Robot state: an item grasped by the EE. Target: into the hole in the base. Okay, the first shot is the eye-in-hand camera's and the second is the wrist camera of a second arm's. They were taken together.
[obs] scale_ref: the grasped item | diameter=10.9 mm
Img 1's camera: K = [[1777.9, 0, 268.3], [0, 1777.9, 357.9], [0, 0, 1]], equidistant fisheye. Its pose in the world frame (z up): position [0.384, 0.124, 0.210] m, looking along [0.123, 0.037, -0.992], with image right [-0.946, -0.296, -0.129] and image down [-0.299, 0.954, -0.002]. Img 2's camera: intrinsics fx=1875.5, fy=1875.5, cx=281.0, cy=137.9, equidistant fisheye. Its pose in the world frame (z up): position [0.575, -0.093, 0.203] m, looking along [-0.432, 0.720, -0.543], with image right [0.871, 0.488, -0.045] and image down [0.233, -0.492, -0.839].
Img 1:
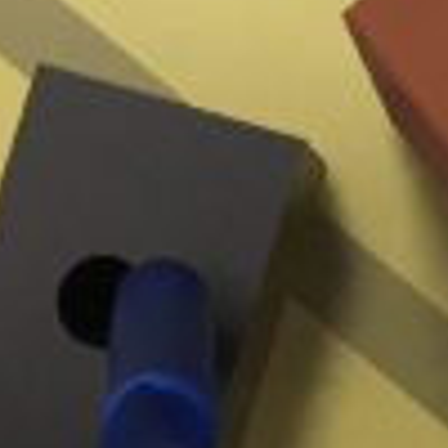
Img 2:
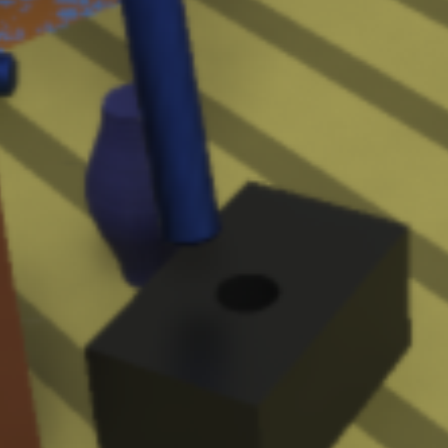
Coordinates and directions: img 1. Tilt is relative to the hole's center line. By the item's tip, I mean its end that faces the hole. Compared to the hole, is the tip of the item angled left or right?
Left.
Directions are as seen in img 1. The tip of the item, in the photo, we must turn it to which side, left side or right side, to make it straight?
right
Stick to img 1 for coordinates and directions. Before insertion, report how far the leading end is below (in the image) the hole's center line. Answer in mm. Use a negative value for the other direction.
0.4
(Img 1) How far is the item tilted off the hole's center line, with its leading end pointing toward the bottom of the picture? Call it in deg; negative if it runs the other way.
-16.9
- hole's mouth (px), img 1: (102, 301)
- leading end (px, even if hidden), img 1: (162, 301)
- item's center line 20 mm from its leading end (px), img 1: (161, 351)
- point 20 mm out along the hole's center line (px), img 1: (62, 295)
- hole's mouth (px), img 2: (247, 292)
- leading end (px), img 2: (192, 238)
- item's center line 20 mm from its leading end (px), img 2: (173, 129)
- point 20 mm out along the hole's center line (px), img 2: (241, 201)
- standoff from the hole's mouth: 10.6 mm
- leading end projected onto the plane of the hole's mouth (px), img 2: (196, 286)
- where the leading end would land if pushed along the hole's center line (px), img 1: (179, 304)
